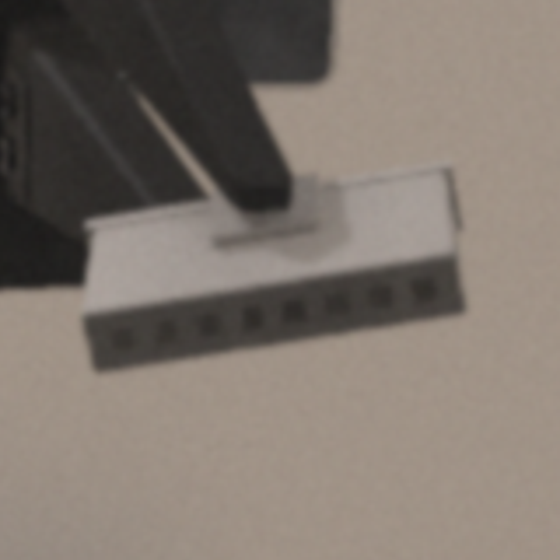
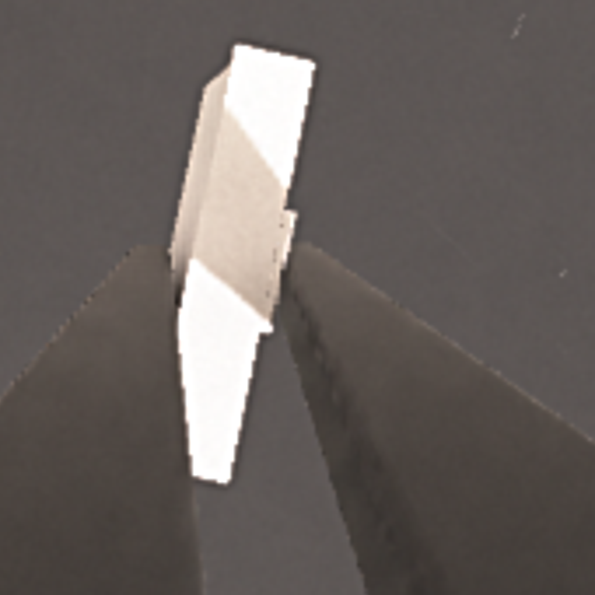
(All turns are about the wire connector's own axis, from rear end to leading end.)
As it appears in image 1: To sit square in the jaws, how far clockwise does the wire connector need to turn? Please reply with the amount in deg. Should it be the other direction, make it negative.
+13
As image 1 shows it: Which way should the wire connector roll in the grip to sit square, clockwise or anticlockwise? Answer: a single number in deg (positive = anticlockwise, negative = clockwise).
-13
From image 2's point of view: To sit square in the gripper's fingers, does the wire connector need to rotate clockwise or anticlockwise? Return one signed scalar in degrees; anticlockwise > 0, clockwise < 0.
+13
